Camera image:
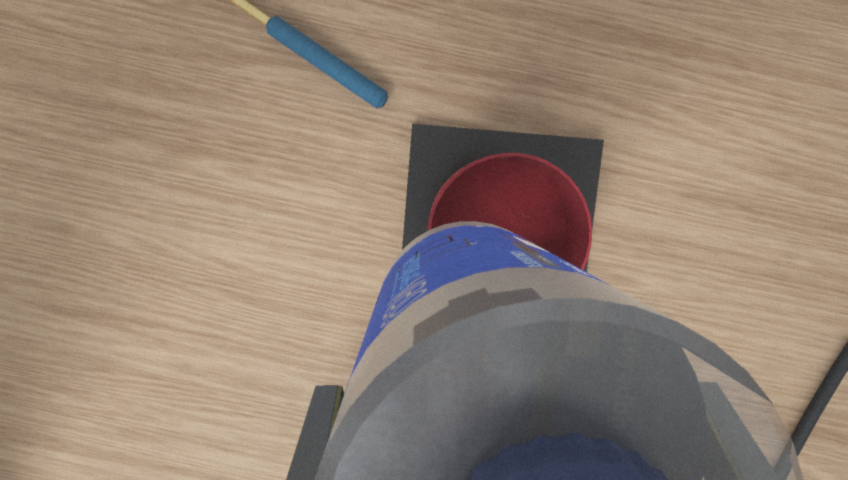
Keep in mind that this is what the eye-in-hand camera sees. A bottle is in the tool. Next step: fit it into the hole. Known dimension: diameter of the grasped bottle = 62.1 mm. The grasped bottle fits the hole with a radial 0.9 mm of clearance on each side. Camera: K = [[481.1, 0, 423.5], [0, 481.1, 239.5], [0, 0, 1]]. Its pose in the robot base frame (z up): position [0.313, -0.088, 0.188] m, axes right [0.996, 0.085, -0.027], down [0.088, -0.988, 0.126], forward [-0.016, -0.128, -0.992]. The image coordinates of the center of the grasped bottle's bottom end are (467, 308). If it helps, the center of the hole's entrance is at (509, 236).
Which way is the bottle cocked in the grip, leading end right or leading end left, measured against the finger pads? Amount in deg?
left, 2 degrees
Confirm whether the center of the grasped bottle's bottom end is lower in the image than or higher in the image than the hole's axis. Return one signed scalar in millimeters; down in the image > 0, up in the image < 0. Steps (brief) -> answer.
Leading end at (467, 308), hole at (509, 236)
Gap along the axis ≈ 27.9 mm
Pushed straight in, it lands at (462, 290)
Its miss has a component of 54.4 px down in the image
Scale that way ≈ 2.43 px/mm
Offset = 54.4 / 2.43 = 22.4 mm
Answer: 22.4
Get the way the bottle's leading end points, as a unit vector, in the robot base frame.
[-0.04, -0.01, -1.00]
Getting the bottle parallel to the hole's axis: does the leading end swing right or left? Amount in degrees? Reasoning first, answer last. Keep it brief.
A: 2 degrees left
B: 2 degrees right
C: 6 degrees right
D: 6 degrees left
Leading end at (467, 308)
50 mm back along its center line: (487, 361)
If it were straight, that would be at (479, 362)
The difference has a component of 8.0 px right
At about 4.02 px/mm, that's 8.0 / 4.02 = 2.0 mm
Its back end leans asin(2.0 / 50) = 2° that way, so its leading end points left
Answer: B
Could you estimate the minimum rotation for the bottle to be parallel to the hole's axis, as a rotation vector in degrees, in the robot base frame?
[0, -2, 0]
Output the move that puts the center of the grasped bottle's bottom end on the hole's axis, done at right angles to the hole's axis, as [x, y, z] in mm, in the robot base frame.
[16.5, 23.9, 0.0]
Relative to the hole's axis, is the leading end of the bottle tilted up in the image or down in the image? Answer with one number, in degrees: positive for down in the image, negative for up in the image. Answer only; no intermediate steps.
0
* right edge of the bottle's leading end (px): (549, 308)
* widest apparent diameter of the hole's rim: 159 px
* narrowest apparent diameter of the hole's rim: 155 px
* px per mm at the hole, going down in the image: 2.5
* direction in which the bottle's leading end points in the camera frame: [-0.01, -0.12, 0.99]
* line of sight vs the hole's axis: 11 degrees
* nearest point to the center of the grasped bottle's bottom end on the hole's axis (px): (521, 245)
